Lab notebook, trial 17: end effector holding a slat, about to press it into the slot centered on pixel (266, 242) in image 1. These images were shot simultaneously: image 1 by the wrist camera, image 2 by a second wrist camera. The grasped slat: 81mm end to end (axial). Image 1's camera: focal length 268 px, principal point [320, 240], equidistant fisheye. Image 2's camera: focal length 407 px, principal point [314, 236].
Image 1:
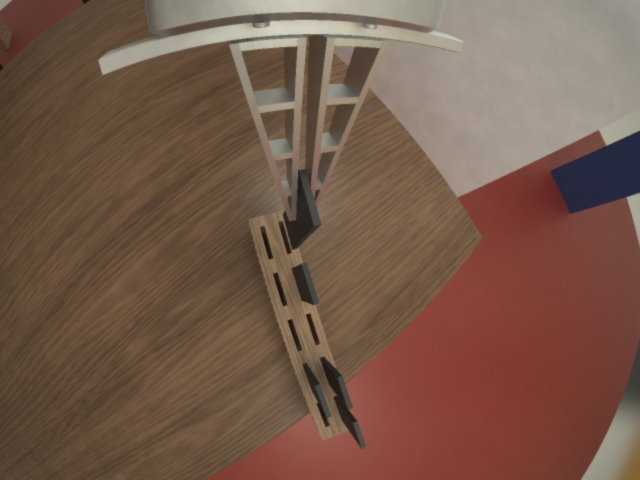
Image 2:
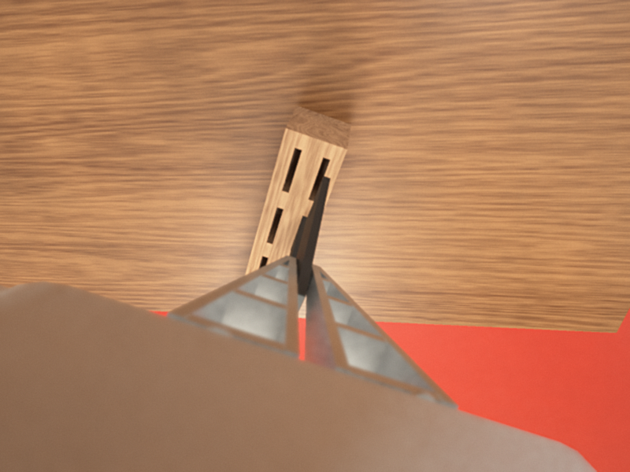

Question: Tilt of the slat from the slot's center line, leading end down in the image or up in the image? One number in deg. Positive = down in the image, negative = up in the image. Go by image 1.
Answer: 0
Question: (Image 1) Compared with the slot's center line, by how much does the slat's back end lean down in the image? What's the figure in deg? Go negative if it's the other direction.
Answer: 0
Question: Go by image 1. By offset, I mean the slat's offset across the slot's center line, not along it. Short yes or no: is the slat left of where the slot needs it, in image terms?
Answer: No
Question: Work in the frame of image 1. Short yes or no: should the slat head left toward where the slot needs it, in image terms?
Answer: Yes
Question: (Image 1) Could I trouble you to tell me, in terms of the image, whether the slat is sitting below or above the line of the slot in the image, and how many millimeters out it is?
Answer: Above, 5 mm
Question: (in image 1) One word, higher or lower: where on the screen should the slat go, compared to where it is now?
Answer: lower
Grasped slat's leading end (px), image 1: [289, 232]
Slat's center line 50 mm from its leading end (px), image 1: [299, 214]
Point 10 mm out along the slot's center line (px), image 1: [266, 240]
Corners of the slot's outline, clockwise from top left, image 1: [259, 226], [264, 225], [273, 258], [268, 259]
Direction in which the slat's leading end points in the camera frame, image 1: [-0.22, 0.16, 0.96]
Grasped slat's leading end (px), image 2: [318, 198]
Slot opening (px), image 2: [291, 171]
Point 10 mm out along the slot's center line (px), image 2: [288, 180]
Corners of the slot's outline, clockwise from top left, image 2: [294, 147], [302, 150], [288, 193], [281, 190]
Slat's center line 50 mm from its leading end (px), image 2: [302, 262]
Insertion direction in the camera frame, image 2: [0.13, -0.58, 0.80]
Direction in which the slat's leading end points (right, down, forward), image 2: [0.13, -0.58, 0.80]
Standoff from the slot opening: 19 mm
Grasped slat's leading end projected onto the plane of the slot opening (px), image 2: [322, 181]
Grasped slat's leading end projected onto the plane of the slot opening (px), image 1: [287, 236]
